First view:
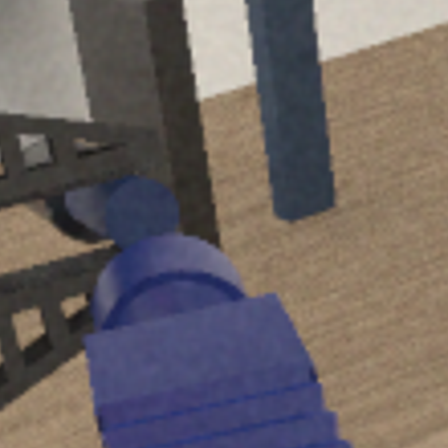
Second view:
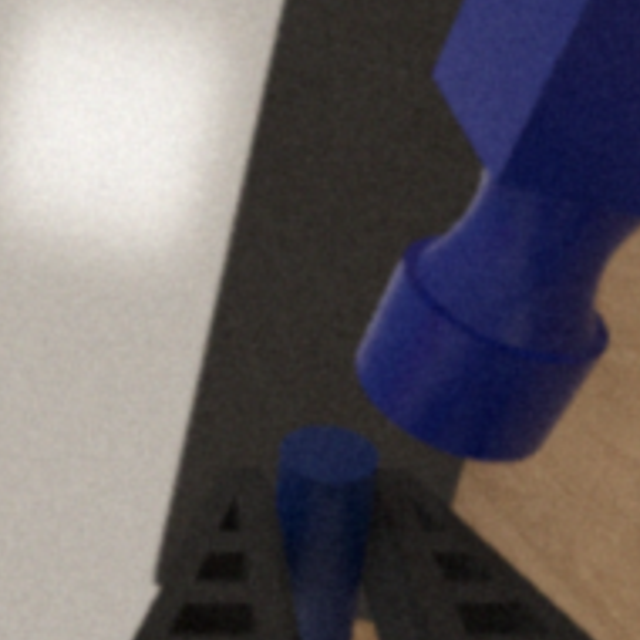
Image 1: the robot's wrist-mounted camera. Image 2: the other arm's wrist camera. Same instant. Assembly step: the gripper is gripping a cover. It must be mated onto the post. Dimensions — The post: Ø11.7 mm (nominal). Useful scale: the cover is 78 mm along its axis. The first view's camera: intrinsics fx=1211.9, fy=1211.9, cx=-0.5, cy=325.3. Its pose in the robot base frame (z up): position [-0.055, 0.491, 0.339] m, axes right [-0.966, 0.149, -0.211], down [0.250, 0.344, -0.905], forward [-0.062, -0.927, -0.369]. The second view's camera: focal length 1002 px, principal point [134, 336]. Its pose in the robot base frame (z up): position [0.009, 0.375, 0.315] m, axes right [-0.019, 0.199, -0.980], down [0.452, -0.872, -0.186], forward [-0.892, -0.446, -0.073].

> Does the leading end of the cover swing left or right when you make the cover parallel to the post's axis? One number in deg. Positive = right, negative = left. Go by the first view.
-4
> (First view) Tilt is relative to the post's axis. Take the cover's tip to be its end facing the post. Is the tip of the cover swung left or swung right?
It's swung right.
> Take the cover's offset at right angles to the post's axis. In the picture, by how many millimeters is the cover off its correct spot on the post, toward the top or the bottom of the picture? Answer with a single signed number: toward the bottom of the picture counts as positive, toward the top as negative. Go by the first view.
+12.6 mm
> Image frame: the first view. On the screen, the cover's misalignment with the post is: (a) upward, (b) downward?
(b) downward
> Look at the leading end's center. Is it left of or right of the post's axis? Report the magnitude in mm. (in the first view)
2.5 mm right
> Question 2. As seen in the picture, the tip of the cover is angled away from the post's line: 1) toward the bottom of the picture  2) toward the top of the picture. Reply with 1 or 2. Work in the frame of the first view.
2
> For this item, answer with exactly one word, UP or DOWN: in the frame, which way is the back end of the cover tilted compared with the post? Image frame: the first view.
DOWN
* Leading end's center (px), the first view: [167, 305]
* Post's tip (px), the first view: [142, 216]
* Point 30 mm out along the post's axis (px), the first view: [183, 233]
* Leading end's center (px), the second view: [449, 394]
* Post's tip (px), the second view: [329, 452]
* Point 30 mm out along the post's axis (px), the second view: [356, 218]
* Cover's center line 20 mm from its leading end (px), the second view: [530, 249]
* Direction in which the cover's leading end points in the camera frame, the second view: [-0.23, 0.78, 0.58]
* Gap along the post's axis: 8.8 mm
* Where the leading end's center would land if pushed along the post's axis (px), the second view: [438, 456]
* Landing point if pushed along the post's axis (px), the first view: [156, 296]
